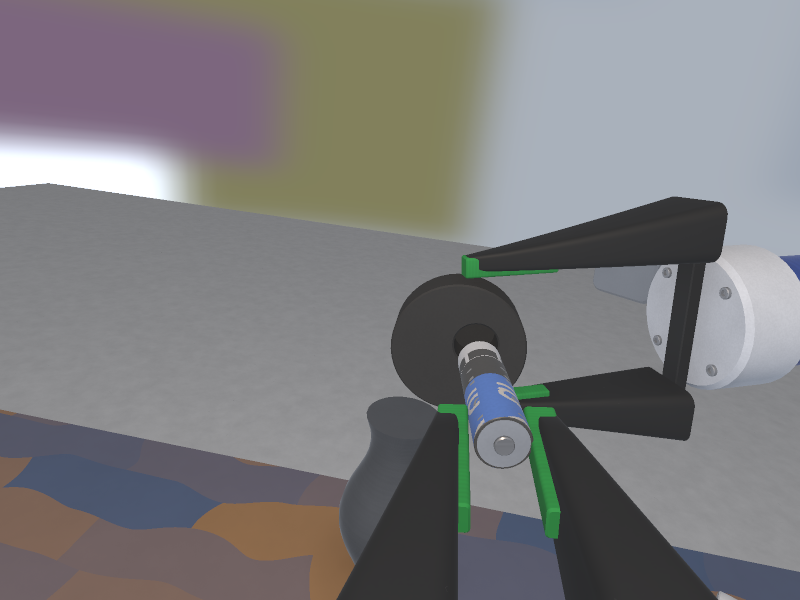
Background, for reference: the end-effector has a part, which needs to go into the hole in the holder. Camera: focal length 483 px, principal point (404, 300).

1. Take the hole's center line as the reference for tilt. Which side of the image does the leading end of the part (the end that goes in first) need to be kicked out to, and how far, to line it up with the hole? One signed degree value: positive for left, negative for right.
-4°
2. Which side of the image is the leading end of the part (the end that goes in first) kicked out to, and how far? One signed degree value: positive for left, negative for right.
4°
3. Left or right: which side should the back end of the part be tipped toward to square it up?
Left
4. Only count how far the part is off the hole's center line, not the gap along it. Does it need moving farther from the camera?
Yes.
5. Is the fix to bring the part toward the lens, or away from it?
Away from the lens, 4.3 mm.
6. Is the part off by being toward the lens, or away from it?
Toward the lens, 4.3 mm.
